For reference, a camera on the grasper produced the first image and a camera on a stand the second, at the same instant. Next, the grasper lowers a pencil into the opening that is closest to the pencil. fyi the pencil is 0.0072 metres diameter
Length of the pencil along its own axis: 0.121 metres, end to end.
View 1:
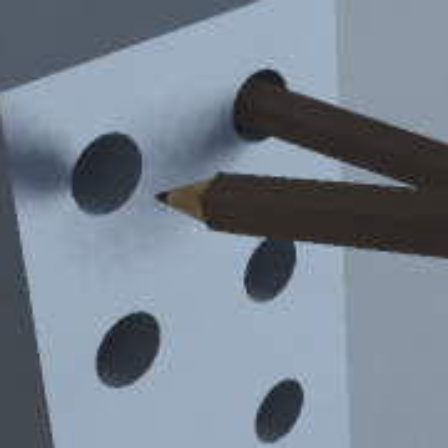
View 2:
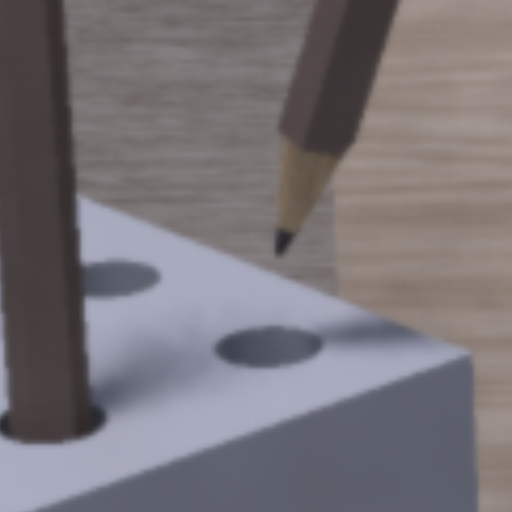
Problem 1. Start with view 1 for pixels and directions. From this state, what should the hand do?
Swing the pencil's back end 9° toward the bottom of the picture and 18° to the far side, pivoting on its leading end. Shift the pencil 0.14 cm to the far side. Then push it straight in.
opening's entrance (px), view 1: [107, 174]
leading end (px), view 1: [158, 196]
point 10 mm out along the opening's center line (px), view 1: [177, 200]
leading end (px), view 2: [279, 254]
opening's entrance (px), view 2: [268, 346]
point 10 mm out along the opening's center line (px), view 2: [262, 242]
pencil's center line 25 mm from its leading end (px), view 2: [354, 12]
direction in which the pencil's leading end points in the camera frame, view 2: [-0.24, 0.88, 0.41]
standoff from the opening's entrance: 0.87 cm
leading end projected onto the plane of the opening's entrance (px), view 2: [283, 344]
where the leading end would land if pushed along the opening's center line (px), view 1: [97, 174]

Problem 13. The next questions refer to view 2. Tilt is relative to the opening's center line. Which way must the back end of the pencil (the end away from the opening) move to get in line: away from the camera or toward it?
Away from the camera

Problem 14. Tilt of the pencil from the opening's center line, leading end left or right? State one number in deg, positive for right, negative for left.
-18

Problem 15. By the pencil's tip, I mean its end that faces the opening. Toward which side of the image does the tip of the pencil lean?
Left

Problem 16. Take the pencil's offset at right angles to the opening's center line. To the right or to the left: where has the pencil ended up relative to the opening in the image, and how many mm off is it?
To the right, 1.4 mm

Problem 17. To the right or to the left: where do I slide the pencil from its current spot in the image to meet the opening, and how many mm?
To the left, 1.4 mm
